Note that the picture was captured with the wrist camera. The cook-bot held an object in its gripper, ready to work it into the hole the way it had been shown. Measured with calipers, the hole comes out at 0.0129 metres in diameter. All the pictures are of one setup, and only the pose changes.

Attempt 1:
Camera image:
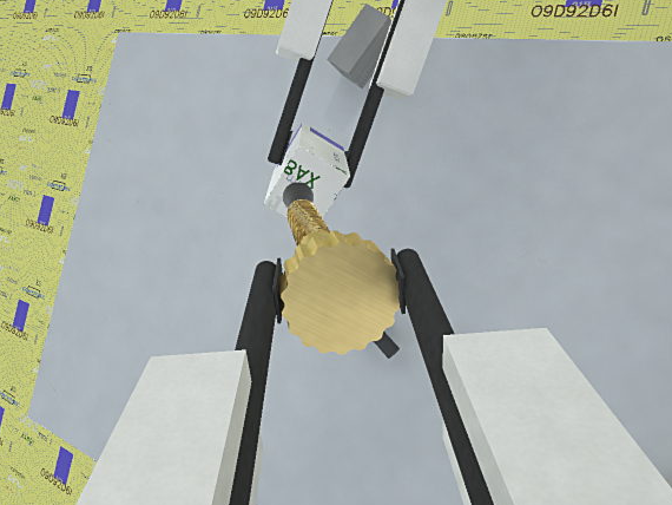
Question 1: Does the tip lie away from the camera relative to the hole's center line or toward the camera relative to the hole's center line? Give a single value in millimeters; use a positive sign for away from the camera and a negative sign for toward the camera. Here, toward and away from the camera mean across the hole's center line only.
1
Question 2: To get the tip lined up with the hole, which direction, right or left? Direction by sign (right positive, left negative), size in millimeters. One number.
-2
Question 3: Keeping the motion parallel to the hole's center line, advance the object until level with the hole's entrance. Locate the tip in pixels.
(302, 200)
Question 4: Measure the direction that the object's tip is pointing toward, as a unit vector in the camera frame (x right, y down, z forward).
[-0.12, -0.32, 0.94]

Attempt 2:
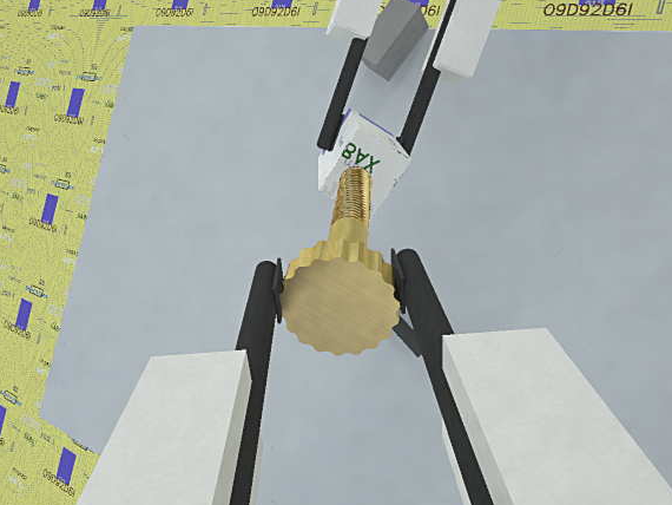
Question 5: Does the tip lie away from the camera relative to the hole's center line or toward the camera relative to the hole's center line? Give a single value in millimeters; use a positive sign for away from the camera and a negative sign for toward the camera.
-3
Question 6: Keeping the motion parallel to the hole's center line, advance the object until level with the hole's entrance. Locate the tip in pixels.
(354, 174)
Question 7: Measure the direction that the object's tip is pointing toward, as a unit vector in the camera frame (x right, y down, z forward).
[0.15, -0.50, 0.85]

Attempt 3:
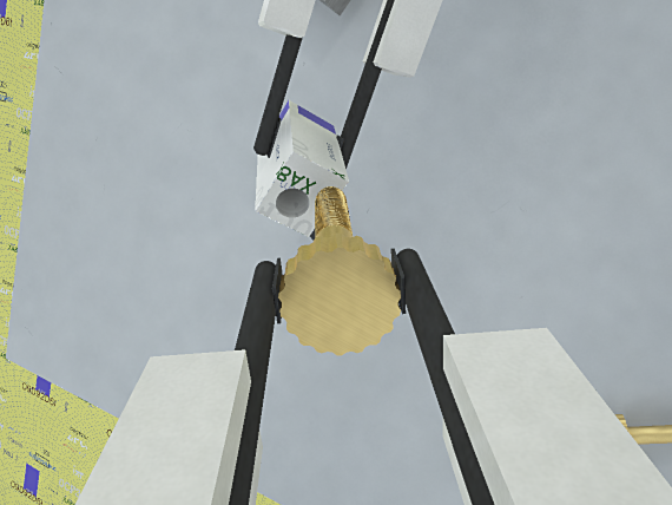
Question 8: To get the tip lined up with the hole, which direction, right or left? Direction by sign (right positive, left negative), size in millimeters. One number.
-14
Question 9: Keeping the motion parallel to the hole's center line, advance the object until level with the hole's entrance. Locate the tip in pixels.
(330, 199)
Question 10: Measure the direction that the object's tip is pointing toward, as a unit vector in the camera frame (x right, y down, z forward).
[0.03, -0.40, 0.92]

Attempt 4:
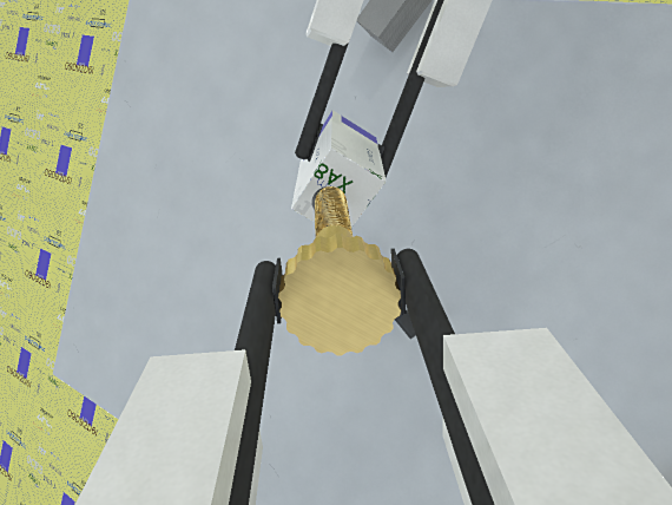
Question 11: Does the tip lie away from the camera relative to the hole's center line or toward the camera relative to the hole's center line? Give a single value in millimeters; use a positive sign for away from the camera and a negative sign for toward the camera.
-1
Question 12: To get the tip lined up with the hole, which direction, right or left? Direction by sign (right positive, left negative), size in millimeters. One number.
-1
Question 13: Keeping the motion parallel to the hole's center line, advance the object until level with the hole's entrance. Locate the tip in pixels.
(330, 199)
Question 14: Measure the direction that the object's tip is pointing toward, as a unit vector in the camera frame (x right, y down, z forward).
[0.03, -0.40, 0.92]

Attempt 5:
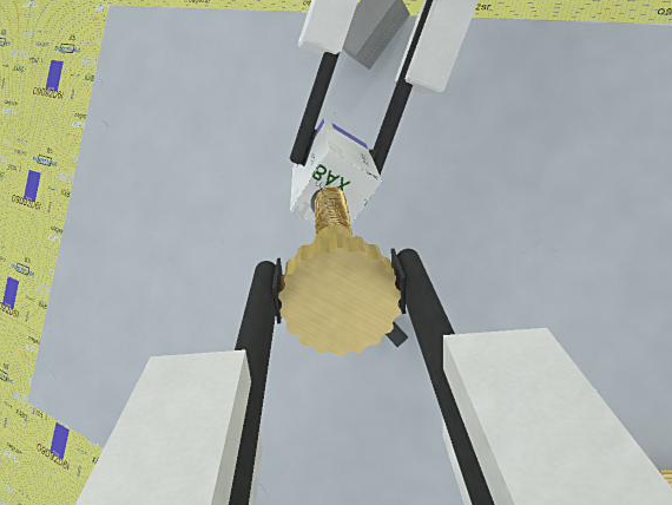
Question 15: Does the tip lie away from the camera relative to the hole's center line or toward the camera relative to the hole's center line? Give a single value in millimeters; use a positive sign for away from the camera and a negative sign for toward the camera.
-3
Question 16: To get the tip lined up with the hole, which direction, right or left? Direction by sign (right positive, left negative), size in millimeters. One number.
-2
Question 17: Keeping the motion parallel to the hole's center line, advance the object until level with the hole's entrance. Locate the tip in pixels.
(329, 194)
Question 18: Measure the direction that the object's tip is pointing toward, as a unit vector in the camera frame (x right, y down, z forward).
[0.03, -0.40, 0.92]

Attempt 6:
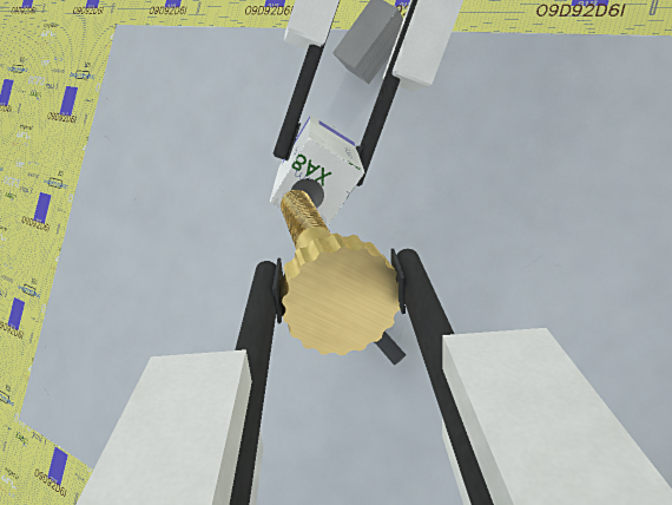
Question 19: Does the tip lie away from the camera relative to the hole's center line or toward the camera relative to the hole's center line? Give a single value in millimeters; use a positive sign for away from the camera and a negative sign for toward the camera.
4
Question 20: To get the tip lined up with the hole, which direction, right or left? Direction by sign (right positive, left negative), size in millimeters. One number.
4
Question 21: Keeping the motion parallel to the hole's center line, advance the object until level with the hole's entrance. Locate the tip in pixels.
(295, 203)
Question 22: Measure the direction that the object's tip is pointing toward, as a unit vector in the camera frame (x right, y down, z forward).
[-0.15, -0.38, 0.91]

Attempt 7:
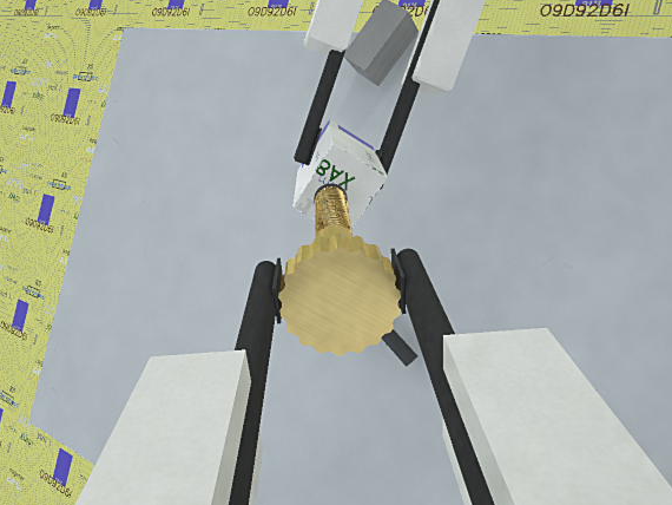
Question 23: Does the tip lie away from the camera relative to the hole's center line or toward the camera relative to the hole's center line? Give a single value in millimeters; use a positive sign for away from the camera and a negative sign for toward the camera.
0
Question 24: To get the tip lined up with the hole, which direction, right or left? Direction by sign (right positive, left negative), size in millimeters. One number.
0
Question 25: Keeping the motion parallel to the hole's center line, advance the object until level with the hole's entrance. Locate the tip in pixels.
(330, 199)
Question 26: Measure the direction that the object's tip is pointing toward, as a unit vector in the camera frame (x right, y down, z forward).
[0.03, -0.40, 0.92]
